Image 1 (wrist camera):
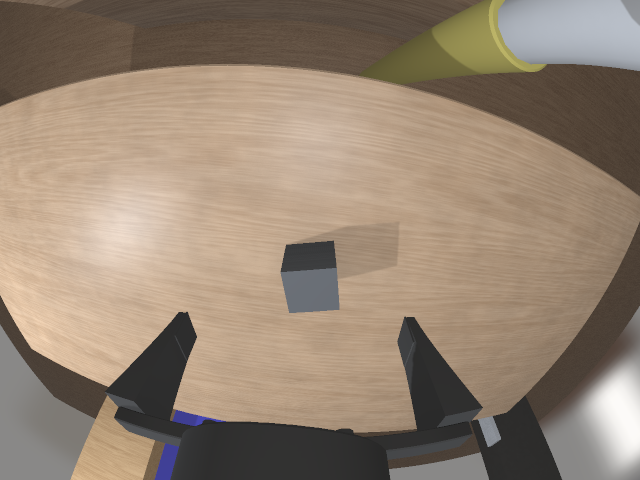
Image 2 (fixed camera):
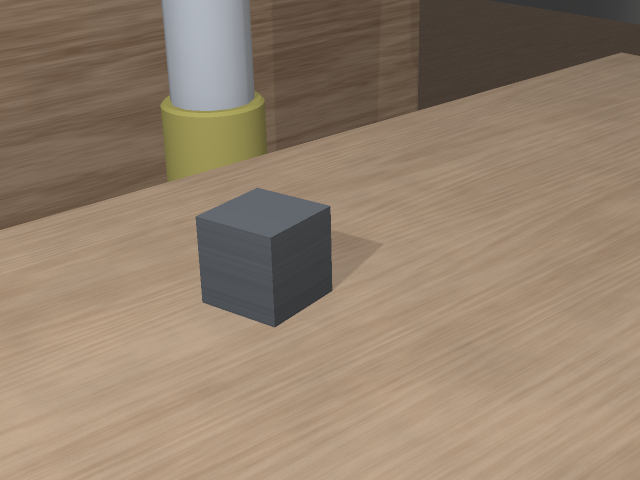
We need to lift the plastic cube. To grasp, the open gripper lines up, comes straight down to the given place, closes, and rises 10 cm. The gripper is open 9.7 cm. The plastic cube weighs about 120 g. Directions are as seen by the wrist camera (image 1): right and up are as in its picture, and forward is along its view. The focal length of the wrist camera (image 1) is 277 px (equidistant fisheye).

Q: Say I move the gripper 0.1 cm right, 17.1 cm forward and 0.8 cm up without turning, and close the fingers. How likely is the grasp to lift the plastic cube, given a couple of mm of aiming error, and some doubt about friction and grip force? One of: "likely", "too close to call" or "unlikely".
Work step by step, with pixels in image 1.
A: Open fingertips: (263, 270) and (355, 271)
Their height above the table: 2.1 cm
Way in: clear.
The fingers overlap it by 3.1 cm from their tips.
Width at the pads: 5.2 cm
Once gripped, the pads press on it about 5° from head-on.
Weight: about 120 g
Center of mass: (311, 276), 0.3 cm horizontally from the middle of where it's gripped
The pads can hold that.
Answer: likely

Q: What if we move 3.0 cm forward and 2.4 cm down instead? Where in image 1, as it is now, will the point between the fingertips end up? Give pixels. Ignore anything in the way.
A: (299, 353)

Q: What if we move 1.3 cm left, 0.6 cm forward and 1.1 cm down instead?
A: (267, 348)

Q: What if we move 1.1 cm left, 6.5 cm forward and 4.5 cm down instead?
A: (288, 360)

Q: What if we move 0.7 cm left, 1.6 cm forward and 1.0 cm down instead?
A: (283, 339)

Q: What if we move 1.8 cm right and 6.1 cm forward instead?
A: (329, 301)

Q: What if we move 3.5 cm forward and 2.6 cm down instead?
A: (300, 353)

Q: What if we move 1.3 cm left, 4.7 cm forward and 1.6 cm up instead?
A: (278, 279)
